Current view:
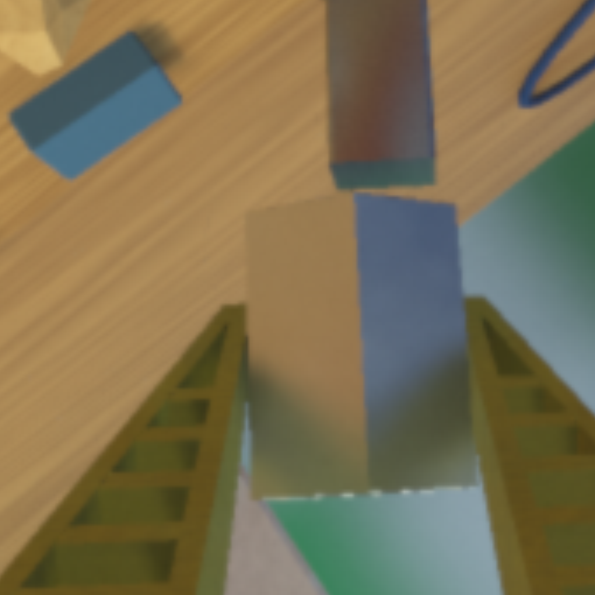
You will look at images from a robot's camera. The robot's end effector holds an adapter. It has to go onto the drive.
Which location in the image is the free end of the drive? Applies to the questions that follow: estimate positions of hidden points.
[384, 174]
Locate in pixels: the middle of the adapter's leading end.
[349, 221]
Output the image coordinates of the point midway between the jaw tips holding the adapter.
[354, 321]
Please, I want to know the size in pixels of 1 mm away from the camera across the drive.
2.2
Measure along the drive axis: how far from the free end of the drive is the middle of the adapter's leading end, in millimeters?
4.3 mm
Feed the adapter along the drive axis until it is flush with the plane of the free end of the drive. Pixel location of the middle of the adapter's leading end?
[348, 188]
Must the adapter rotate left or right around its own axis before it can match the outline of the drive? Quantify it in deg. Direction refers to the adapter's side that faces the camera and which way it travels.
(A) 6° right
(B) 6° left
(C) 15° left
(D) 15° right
B
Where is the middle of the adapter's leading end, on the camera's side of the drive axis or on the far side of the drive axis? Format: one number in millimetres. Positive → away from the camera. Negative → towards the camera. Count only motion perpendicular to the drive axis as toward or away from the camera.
+5.6
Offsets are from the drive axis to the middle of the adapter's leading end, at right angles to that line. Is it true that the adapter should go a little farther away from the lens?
No
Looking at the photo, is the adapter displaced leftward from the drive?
Yes
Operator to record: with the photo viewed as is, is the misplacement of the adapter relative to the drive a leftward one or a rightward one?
Leftward
